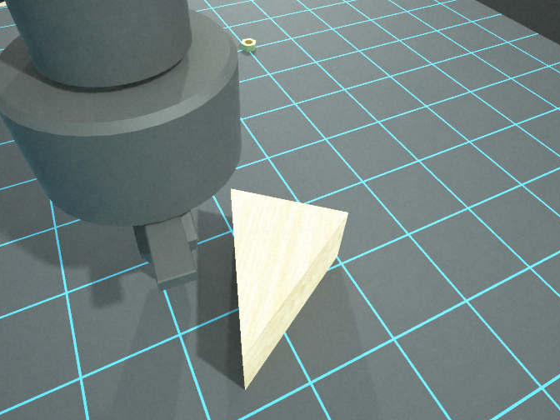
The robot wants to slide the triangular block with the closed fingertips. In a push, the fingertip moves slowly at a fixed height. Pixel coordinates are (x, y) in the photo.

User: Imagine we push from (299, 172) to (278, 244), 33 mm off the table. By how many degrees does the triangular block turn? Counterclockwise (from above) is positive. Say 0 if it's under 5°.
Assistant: 0

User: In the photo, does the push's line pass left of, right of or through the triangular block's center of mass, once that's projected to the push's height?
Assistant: Through it

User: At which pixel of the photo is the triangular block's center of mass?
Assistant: (274, 265)

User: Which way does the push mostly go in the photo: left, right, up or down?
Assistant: down
